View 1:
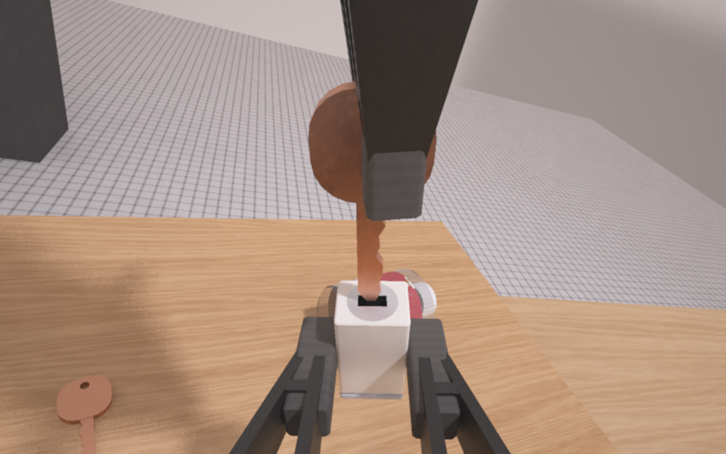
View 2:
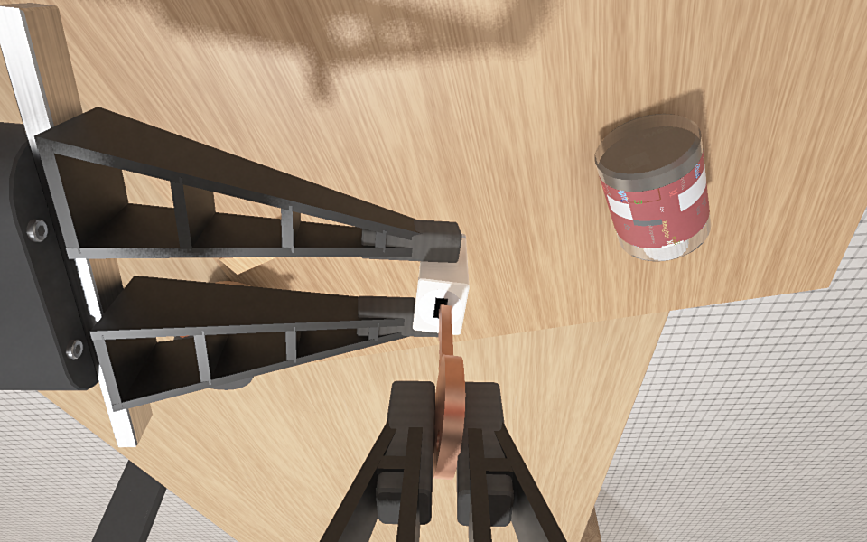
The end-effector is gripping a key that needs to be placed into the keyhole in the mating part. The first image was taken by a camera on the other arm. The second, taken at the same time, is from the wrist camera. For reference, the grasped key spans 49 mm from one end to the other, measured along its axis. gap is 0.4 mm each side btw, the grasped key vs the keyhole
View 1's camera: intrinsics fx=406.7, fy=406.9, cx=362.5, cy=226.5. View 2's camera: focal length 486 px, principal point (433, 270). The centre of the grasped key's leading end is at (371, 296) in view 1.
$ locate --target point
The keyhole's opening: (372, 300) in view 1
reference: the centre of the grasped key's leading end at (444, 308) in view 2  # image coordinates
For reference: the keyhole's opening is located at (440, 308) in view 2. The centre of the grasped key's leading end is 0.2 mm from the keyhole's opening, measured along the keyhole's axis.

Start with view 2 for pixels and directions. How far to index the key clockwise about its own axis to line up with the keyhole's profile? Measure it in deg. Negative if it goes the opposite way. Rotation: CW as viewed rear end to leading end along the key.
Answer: -0.2

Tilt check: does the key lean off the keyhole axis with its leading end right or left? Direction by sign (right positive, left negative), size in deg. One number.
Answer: -1.3
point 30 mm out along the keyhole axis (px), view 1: (373, 193)
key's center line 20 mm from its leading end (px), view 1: (371, 228)
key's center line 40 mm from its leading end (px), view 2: (447, 421)
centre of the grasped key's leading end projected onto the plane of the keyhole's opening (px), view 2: (444, 308)
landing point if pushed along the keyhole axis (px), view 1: (371, 297)
